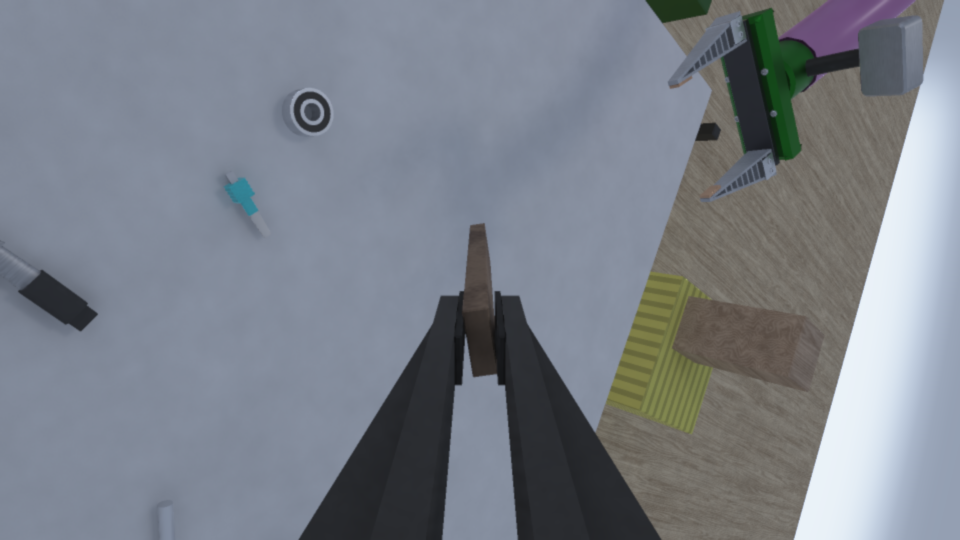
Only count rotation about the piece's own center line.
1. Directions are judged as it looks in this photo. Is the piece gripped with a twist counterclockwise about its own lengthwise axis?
Yes
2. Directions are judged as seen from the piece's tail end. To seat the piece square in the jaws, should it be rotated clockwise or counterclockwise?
Clockwise
